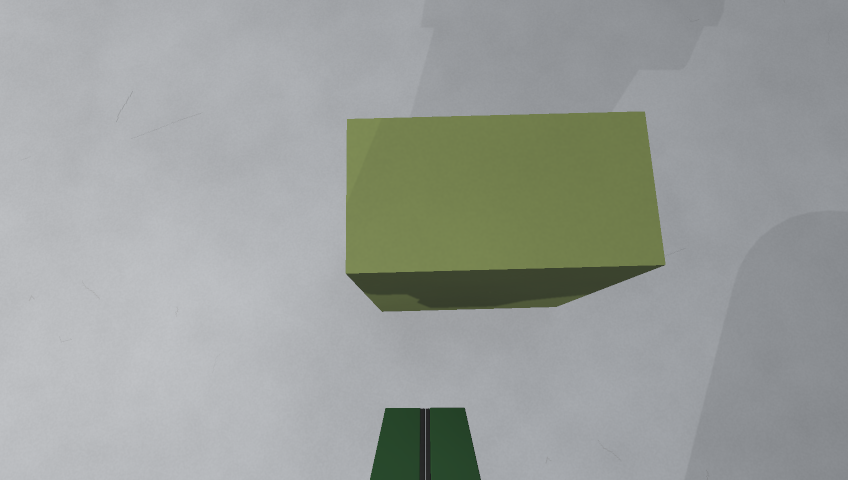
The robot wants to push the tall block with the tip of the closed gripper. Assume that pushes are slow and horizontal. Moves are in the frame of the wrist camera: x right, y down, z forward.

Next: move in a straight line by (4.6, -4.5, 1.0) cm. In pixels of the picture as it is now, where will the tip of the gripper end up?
(586, 267)

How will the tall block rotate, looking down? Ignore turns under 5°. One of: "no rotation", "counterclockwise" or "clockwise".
counterclockwise

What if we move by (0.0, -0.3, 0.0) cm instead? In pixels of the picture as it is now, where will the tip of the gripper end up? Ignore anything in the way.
(425, 424)

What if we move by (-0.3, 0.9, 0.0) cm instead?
(415, 470)

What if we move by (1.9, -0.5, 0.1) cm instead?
(494, 419)

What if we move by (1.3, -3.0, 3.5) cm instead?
(464, 307)

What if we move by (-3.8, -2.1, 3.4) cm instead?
(312, 335)
